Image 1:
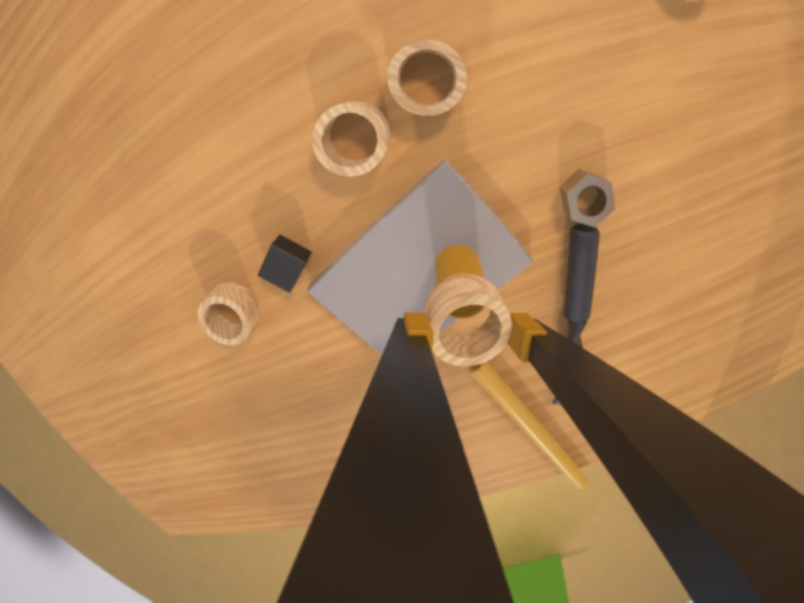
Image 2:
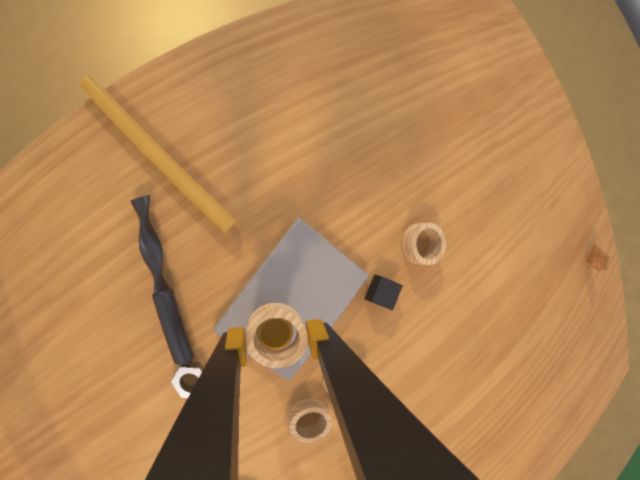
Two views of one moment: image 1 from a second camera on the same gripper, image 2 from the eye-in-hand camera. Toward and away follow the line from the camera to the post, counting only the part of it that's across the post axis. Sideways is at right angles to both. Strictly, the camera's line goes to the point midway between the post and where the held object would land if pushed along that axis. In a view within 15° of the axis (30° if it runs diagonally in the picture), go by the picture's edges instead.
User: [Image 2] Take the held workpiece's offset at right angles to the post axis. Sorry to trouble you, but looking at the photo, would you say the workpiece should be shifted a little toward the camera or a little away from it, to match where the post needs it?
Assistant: away
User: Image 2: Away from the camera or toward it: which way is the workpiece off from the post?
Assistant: toward
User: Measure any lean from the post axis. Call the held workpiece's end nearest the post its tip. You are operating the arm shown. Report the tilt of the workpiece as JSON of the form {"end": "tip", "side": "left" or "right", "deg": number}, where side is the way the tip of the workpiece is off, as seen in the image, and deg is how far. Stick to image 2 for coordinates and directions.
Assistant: {"end": "tip", "side": "right", "deg": 6}
